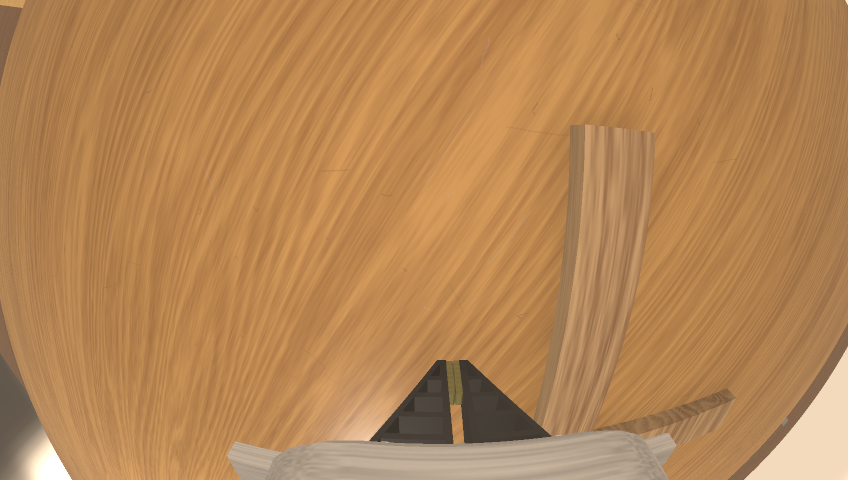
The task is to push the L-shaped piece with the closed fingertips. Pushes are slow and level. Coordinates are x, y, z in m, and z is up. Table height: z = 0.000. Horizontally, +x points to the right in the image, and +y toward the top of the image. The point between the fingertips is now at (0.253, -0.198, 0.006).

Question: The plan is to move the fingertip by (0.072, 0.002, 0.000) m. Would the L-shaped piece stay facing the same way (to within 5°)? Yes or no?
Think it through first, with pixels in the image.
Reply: The push goes from (451, 366) to (629, 347).
In the image, it goes mostly right.
The center of mass is at (624, 395).
The push's line passes above the center of mass.
Pushing right, above the center of mass, turns it clockwise.
Answer: No
